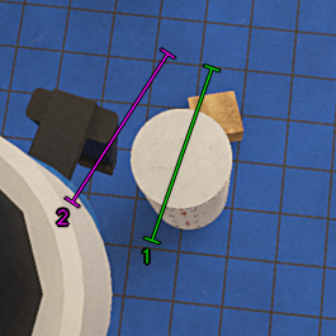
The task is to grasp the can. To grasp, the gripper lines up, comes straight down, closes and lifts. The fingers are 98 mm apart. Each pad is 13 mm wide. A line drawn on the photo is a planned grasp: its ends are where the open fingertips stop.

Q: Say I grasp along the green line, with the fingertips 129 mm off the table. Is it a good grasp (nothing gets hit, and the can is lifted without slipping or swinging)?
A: Yes
